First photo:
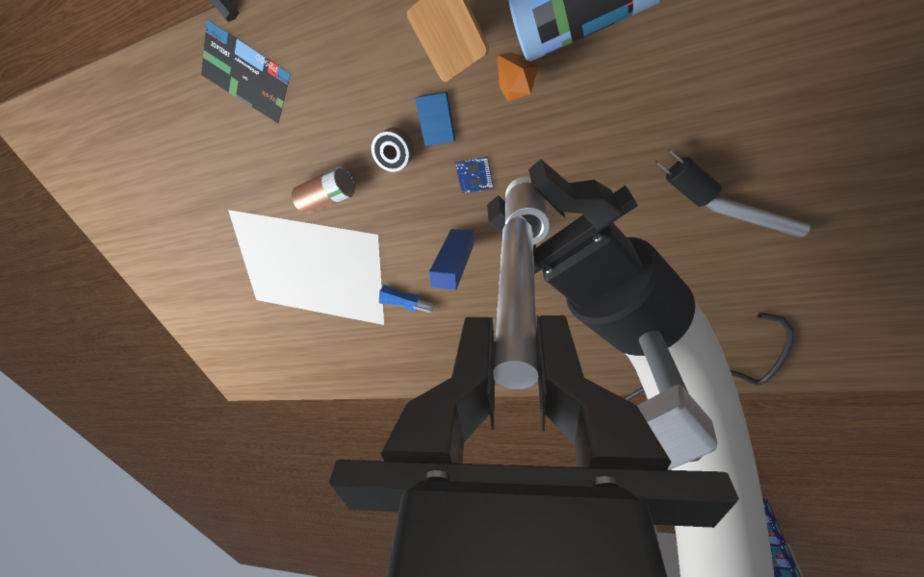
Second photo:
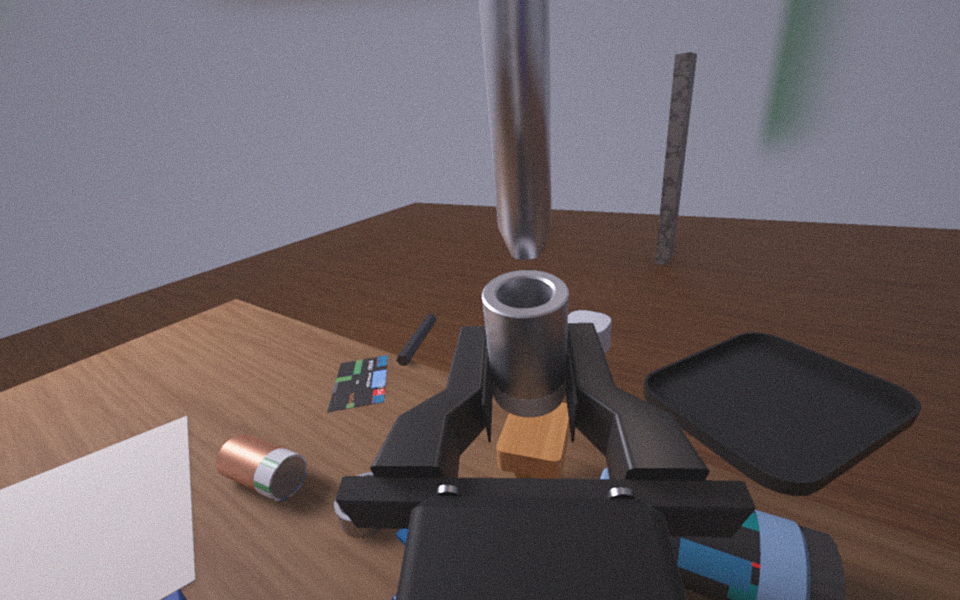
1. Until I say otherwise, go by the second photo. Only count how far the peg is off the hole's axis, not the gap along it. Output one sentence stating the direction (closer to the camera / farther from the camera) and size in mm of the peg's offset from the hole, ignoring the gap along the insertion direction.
The peg is 8 mm farther from the camera.
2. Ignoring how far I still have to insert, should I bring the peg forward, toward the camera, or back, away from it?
I should bring it forward.
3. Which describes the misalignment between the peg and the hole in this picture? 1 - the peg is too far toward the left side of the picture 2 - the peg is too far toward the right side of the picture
2
